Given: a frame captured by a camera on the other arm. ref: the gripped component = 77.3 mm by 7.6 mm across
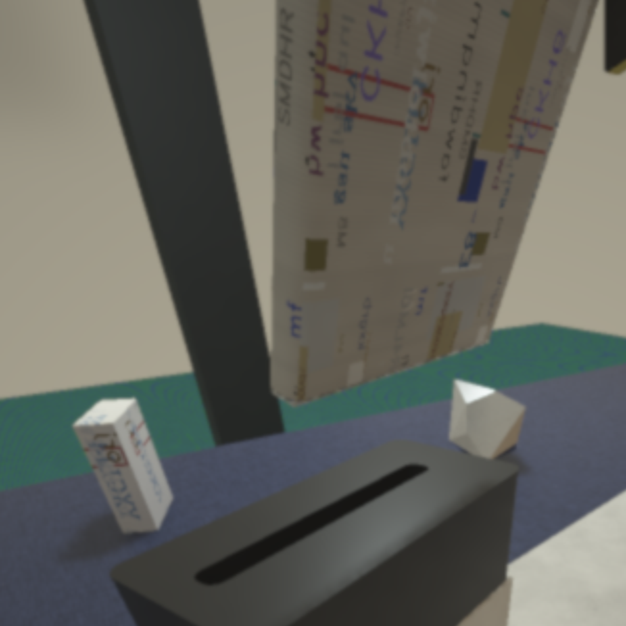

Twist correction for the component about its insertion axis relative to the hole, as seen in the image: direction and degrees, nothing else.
clockwise 2°
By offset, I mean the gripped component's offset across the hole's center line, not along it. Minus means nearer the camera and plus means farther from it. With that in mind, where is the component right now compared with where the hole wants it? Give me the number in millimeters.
+13.0 mm
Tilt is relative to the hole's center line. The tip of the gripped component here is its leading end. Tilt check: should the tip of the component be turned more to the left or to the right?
right
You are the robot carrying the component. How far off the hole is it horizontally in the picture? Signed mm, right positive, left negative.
+20.0 mm
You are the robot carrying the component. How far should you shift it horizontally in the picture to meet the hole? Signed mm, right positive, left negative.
-20.0 mm
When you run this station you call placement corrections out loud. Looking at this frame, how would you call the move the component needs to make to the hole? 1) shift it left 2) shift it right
1
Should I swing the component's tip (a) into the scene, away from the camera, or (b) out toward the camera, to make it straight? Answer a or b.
b
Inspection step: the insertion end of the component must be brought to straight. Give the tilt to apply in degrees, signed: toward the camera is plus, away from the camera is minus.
12°
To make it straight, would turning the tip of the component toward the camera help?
Yes
